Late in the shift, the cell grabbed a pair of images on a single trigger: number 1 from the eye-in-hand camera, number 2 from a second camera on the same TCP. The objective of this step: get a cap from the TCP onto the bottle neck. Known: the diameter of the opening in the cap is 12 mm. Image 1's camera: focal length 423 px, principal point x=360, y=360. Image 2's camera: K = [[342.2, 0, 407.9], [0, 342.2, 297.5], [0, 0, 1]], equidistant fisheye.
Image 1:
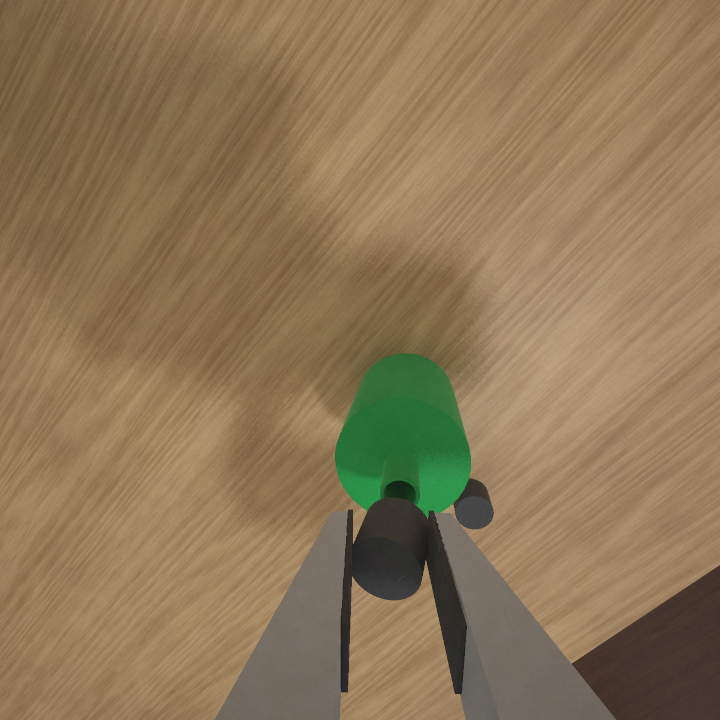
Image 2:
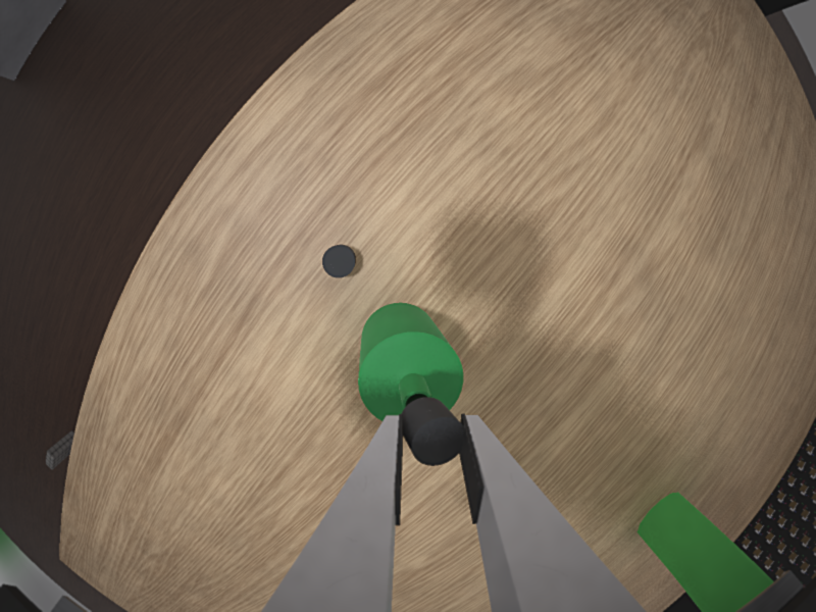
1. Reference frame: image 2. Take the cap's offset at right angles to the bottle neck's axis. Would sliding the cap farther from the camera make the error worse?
No

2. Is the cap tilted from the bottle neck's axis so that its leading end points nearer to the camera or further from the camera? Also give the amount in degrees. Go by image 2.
0°

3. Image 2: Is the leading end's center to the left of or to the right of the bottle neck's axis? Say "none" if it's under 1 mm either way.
none

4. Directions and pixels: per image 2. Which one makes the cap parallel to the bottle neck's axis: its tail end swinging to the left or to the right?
left

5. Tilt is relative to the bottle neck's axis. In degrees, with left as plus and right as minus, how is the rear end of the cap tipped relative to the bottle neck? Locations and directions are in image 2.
-10°
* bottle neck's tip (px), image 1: x=399, y=495
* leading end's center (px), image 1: x=397, y=525
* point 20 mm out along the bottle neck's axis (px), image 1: x=396, y=545
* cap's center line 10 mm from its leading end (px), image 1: x=388, y=554
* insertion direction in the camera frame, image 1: [0.12, -0.25, 0.96]
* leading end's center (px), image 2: x=423, y=419
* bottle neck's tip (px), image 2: x=418, y=404
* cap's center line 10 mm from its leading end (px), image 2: x=434, y=435
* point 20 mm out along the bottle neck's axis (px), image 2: x=427, y=436
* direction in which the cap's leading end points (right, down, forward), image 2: [-0.27, -0.12, 0.96]
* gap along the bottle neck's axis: 11.9 mm
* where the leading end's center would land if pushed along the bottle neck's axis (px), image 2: x=418, y=402
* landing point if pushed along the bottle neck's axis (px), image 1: x=399, y=498

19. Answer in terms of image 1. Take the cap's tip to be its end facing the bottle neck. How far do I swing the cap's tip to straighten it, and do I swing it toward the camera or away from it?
3°, away from the camera

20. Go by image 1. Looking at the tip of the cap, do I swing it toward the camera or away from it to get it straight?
Away

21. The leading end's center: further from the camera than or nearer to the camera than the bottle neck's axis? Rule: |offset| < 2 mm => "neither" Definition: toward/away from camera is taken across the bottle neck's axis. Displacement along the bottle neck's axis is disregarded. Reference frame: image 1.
neither

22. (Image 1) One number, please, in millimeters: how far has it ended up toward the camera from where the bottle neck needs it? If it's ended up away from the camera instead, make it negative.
-0.8 mm
